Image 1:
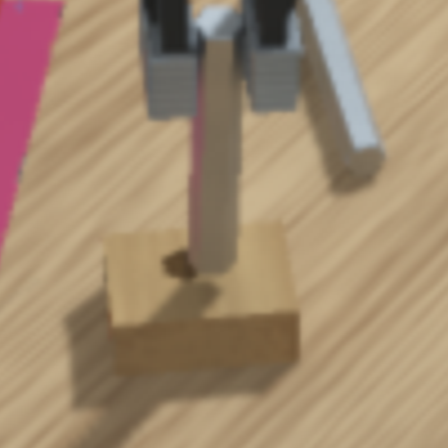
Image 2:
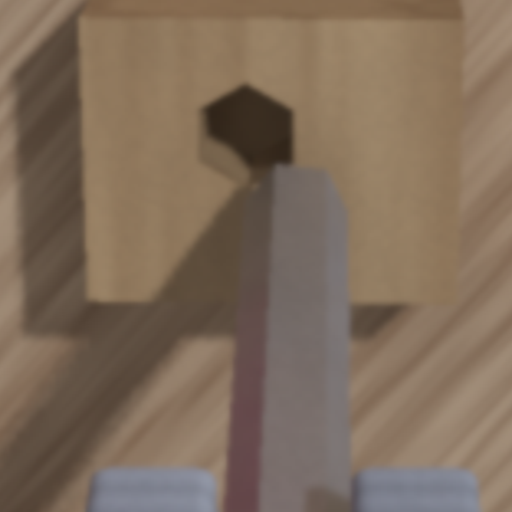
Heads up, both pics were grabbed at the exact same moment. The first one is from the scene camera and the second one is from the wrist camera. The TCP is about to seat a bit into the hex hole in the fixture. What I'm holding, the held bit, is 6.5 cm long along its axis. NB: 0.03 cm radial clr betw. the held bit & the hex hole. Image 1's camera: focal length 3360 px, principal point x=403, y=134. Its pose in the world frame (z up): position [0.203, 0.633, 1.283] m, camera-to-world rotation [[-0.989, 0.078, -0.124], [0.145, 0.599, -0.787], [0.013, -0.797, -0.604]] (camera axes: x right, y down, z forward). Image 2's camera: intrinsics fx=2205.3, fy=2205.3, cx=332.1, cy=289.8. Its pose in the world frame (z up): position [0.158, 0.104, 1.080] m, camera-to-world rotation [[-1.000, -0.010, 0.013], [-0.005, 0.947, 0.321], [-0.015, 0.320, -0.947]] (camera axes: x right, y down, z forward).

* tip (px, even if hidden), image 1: x=212, y=261
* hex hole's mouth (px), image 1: x=185, y=264
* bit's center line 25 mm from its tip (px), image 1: x=215, y=173
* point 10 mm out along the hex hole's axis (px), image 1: x=184, y=222
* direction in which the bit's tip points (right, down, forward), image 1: [-0.06, 0.65, 0.76]
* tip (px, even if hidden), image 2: x=296, y=203
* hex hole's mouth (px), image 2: x=246, y=136
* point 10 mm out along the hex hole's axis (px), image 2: x=240, y=166
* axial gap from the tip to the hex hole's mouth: 4.3 mm
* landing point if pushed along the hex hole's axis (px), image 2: x=297, y=189
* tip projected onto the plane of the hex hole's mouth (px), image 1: x=213, y=279

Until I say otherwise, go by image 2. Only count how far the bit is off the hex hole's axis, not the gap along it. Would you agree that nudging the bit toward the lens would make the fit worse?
No

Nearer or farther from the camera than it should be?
farther

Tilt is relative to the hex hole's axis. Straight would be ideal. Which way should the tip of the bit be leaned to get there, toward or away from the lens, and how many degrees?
Away from the lens, 12°

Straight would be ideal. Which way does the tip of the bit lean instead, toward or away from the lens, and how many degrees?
Toward the lens, 12°

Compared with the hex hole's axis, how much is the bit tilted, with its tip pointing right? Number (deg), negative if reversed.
-3

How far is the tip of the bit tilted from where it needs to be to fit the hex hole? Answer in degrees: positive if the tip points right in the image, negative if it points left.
-3°

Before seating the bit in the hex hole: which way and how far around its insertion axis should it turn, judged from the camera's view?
clockwise 24°

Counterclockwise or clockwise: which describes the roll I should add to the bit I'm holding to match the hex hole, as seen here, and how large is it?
Clockwise, 24°.
